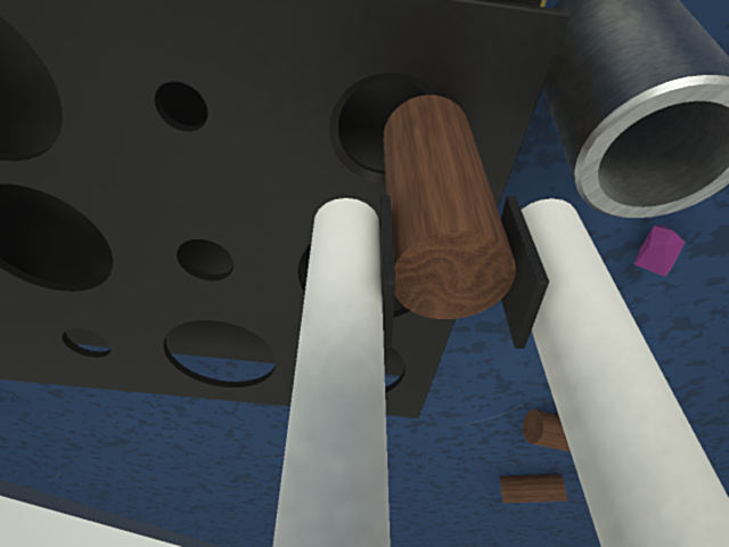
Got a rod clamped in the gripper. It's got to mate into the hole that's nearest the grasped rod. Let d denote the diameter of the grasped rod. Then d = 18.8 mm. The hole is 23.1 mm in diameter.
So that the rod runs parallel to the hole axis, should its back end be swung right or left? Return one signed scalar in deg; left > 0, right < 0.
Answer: 2
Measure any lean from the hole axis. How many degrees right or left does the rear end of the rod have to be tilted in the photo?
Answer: 2° left.
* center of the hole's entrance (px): (388,133)
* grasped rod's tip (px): (426,136)
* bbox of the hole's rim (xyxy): [337, 82, 439, 177]
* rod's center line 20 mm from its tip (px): (435,187)
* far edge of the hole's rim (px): (392,176)
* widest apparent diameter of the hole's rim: 102 px
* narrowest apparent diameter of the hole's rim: 94 px
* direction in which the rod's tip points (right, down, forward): [0.00, -0.69, 0.73]
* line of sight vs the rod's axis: 28°
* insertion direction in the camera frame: [0.04, -0.69, 0.72]
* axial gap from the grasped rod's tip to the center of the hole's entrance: 0.2 cm
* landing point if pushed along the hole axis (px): (425,131)
